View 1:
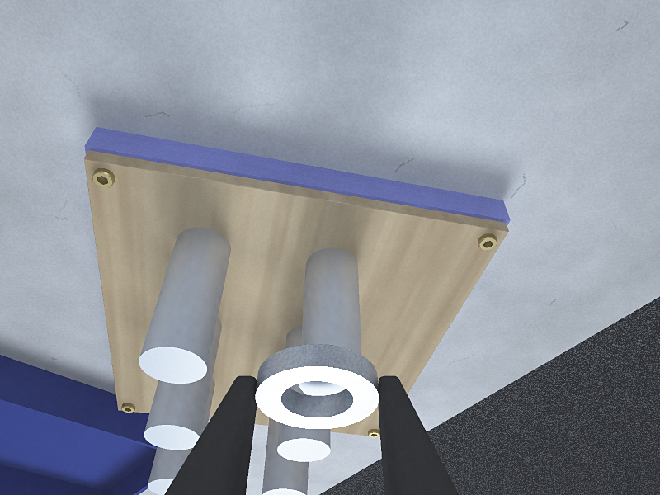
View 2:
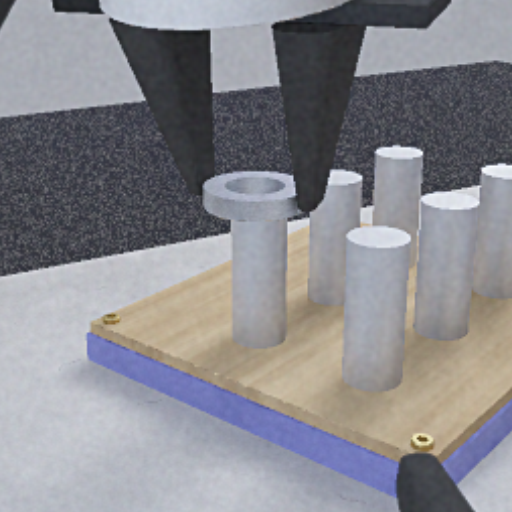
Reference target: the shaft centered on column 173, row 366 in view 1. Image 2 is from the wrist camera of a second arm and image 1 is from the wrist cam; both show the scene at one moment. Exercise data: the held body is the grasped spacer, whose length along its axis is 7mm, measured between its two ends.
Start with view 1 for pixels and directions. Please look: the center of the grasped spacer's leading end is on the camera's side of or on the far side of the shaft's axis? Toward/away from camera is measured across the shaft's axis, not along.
Camera's side

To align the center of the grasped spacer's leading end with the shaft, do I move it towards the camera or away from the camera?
Away

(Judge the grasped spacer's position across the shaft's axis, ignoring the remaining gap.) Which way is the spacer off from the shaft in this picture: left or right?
right

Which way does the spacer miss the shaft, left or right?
right

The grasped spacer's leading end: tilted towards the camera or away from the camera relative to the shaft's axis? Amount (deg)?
0 deg
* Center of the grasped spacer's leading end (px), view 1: [317, 377]
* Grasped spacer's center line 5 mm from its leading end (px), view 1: [317, 394]
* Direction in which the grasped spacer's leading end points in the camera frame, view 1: [0.00, -0.70, 0.72]
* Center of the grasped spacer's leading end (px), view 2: [255, 205]
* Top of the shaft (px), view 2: [378, 236]
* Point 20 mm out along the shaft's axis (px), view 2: [381, 172]
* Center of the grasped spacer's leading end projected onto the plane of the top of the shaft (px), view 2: [255, 217]
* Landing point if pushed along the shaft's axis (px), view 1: [318, 364]
